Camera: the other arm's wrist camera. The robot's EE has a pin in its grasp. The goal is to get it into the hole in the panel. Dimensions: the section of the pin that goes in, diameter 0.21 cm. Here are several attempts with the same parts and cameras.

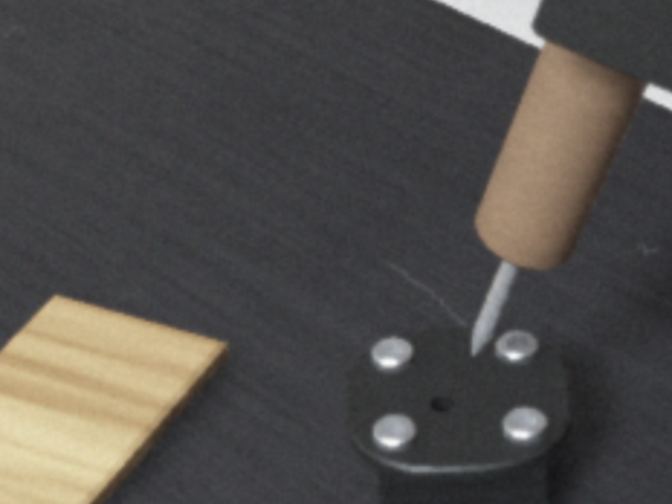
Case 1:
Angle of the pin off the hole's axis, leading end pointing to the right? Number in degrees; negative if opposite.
-19
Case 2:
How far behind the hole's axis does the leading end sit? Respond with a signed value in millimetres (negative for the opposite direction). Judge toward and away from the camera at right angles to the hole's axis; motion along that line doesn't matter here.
0.6
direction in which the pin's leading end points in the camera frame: [-0.30, 0.63, 0.72]

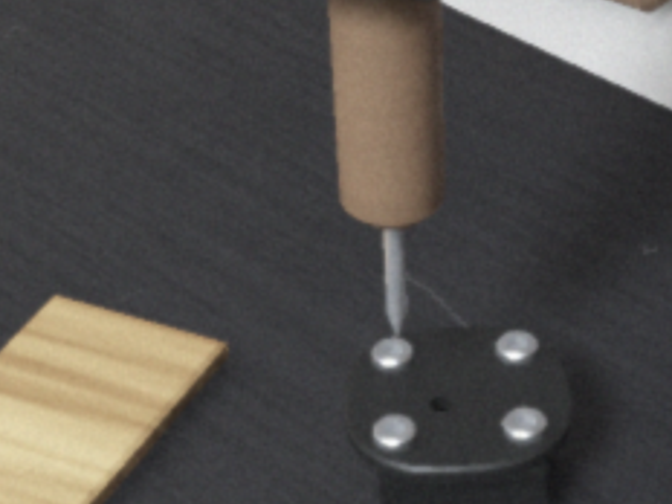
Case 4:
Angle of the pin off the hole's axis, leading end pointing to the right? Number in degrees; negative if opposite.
-2
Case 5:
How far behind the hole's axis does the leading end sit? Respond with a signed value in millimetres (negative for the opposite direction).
1.3
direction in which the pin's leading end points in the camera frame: [-0.01, 0.72, 0.70]

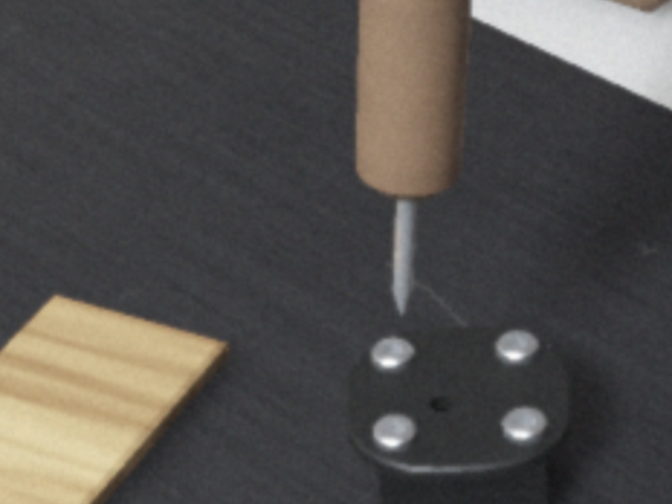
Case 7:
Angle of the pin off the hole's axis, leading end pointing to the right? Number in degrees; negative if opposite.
-6
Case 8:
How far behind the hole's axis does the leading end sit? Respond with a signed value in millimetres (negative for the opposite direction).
1.2
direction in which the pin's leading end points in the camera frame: [-0.07, 0.74, 0.66]

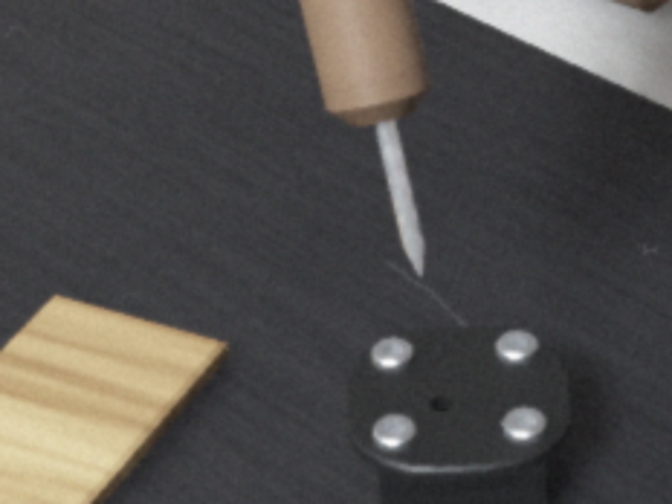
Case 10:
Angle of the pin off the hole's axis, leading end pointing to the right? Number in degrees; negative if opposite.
9
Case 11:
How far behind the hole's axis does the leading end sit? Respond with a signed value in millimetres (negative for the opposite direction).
-4.5
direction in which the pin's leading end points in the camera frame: [0.21, 0.92, 0.33]

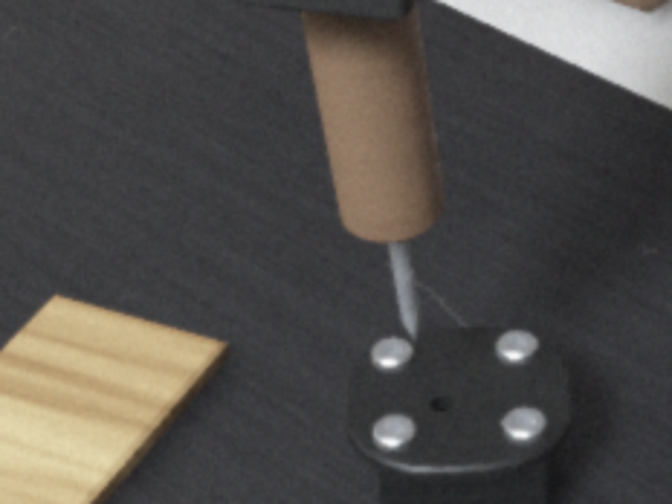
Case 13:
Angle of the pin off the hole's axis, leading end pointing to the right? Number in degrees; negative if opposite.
4
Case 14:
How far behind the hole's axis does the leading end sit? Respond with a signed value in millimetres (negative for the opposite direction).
0.5
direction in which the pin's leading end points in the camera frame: [0.09, 0.66, 0.74]

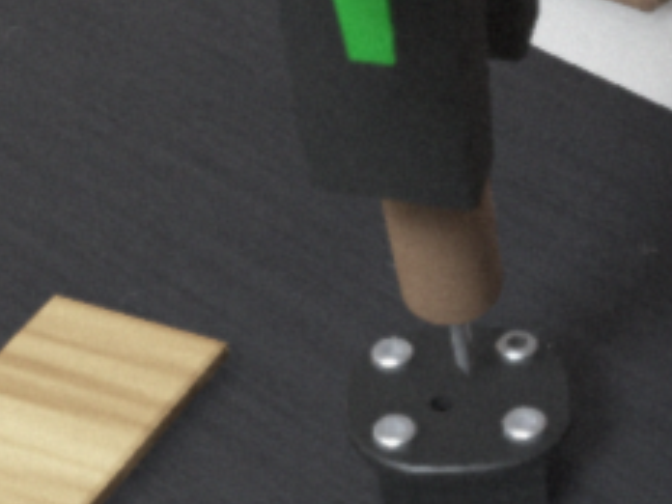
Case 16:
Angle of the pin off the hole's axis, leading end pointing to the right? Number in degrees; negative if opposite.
4
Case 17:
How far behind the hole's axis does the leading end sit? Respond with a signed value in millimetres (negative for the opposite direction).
3.3
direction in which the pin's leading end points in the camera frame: [0.08, 0.46, 0.89]

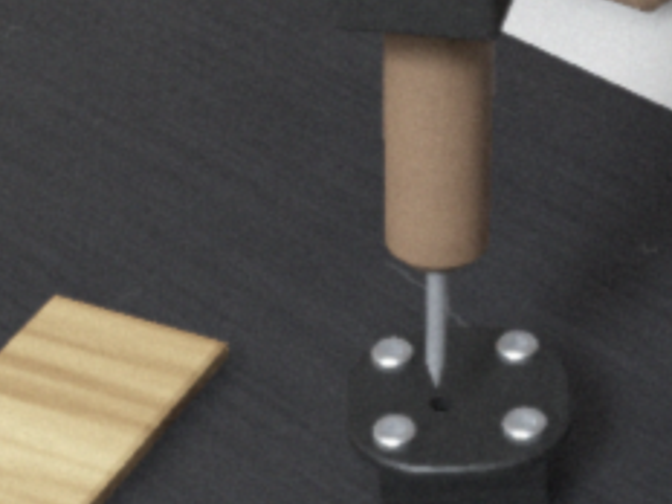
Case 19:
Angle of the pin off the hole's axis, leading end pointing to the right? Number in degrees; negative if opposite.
-3
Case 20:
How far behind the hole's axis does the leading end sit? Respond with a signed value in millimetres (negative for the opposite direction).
-2.0
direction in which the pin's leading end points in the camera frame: [-0.03, 0.78, 0.63]

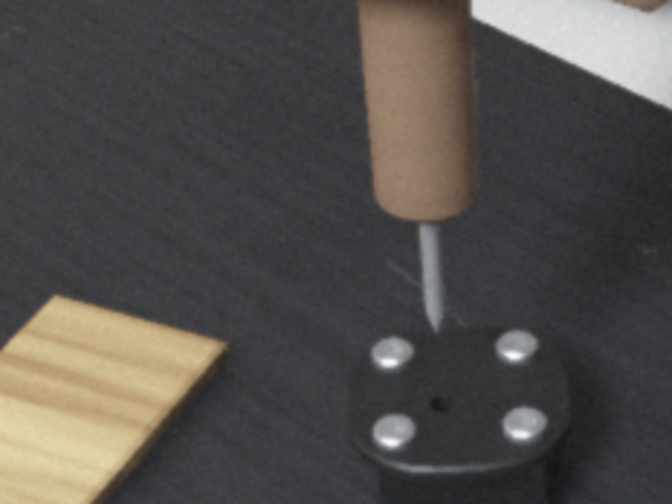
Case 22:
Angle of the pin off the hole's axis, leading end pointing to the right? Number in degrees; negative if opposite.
0
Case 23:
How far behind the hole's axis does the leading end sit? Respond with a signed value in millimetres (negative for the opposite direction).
0.0
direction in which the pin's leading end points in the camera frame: [0.03, 0.72, 0.70]
